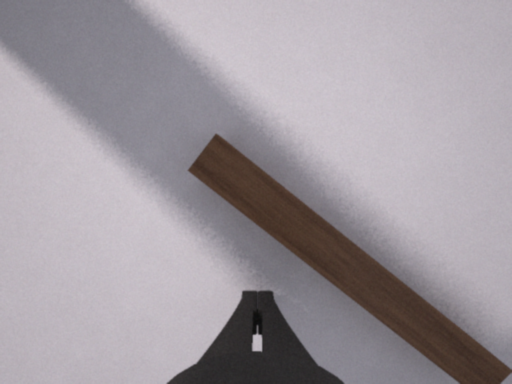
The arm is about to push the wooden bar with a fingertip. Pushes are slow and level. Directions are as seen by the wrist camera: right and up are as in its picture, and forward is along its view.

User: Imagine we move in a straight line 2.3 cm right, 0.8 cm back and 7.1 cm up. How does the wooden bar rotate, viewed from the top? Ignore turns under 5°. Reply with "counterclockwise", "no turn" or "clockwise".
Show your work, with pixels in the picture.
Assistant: The push goes from [257, 301] to [299, 180].
In the picture, it goes mostly up.
The center of mass is at [349, 266].
The push's line passes left of the center of mass.
Pushing up, left of the center of mass, turns it clockwise.
Answer: clockwise
